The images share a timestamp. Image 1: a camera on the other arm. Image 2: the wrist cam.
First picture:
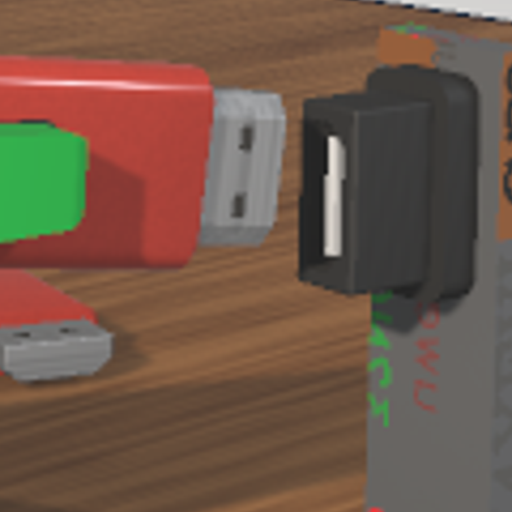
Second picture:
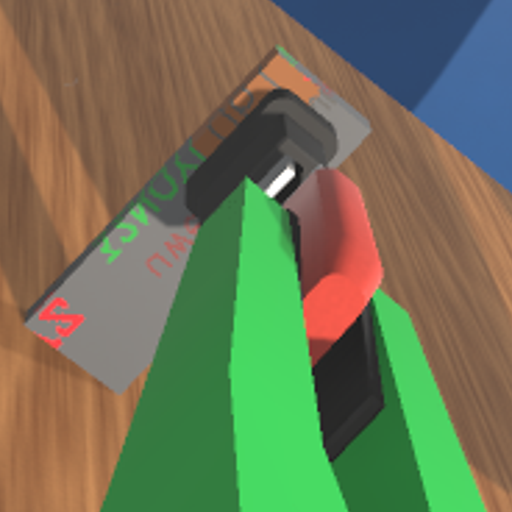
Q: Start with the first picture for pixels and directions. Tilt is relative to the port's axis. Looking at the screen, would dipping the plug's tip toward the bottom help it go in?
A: No

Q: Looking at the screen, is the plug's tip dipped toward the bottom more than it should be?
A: Yes

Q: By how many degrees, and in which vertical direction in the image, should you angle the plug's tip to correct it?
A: 8° up

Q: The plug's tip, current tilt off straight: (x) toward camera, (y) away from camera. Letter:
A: x

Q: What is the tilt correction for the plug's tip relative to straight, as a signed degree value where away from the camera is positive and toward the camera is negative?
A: +6°

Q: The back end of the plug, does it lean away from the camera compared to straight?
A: Yes

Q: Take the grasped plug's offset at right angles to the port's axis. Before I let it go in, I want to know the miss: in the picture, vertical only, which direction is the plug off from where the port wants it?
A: Up

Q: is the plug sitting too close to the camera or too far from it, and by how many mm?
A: too close to the camera, 2.6 mm

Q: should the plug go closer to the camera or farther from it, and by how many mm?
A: farther from the camera, 2.6 mm

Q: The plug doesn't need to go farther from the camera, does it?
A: Yes, it does.
